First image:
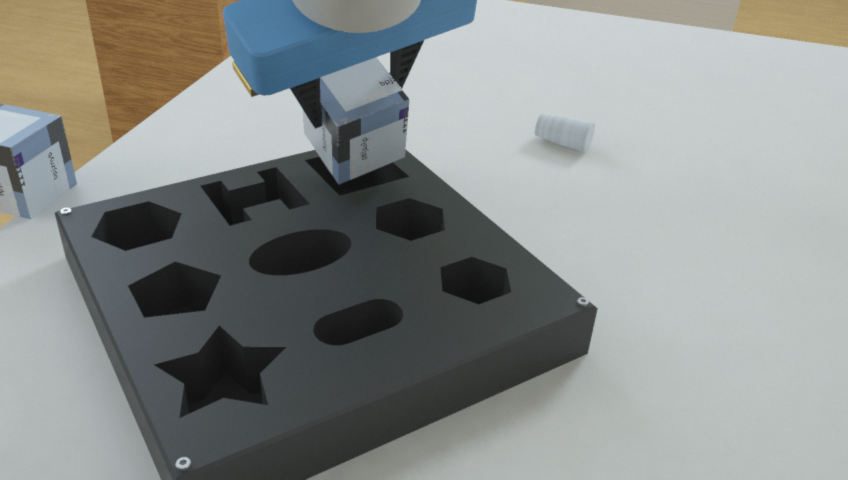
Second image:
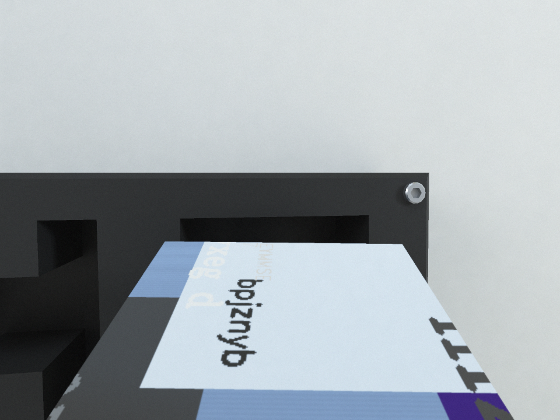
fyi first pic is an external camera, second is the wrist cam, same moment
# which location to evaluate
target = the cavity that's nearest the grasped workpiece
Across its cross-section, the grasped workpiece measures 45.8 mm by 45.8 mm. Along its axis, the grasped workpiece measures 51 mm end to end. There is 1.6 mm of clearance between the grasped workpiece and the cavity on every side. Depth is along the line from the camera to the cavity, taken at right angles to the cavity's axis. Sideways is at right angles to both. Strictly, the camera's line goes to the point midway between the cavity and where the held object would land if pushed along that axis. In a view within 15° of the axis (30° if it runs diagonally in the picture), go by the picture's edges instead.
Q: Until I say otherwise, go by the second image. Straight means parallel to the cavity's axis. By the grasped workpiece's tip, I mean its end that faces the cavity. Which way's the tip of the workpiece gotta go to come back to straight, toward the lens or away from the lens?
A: Away

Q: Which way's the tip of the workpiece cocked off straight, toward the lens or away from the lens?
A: Toward

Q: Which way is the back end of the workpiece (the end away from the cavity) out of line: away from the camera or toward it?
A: Away from the camera

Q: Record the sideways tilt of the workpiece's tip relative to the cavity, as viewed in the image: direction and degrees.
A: Right, 16°

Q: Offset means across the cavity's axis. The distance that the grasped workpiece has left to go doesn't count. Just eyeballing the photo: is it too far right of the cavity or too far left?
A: It's too far left.

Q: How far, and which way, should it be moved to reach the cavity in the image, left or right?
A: 2.0 mm right

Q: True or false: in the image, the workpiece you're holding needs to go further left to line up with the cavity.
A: False
